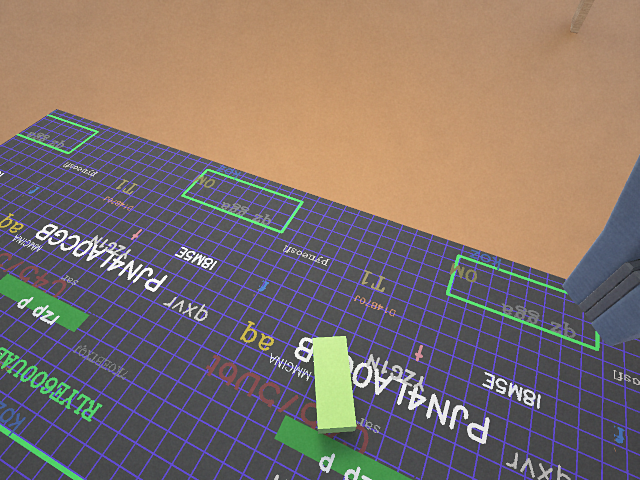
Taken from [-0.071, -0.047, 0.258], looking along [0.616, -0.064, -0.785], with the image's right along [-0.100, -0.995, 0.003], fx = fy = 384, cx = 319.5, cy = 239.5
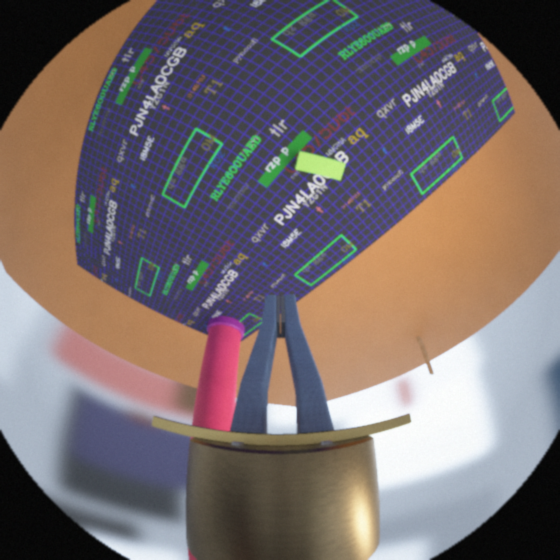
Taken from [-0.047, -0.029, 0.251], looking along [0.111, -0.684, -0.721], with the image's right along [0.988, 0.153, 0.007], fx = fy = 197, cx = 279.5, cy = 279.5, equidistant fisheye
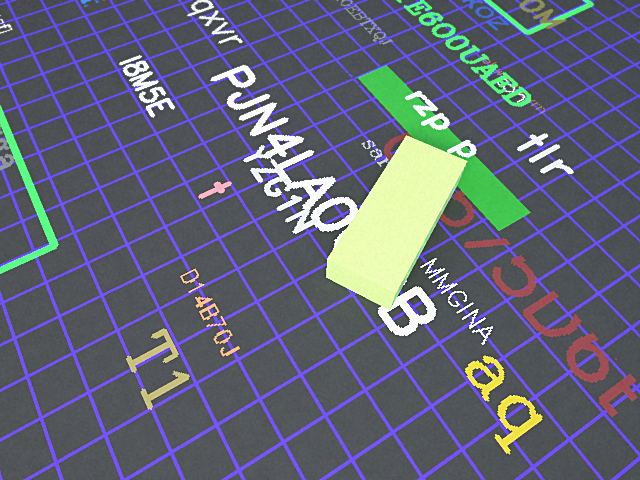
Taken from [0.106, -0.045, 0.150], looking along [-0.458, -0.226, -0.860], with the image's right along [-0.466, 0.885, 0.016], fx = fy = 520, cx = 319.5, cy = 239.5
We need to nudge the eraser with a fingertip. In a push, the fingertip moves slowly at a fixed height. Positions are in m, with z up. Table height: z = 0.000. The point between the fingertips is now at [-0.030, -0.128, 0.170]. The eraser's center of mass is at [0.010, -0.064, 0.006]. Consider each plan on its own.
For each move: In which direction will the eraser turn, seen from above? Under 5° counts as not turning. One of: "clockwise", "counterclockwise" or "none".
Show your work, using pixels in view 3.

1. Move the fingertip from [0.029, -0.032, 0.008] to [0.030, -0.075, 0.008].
Center of mass: [398, 217]
Path: [471, 306] to [341, 247]
Looking along the push, its line passes 0.020 m left of the center of mass.
Pushing on the left turns it clockwise.
Answer: clockwise

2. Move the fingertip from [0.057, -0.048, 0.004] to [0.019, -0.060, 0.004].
Center of mass: [398, 217]
Path: [382, 365] to [396, 246]
Looking along the push, its line passes 0.001 m right of the center of mass.
That leaves almost no lever to turn it.
Answer: none
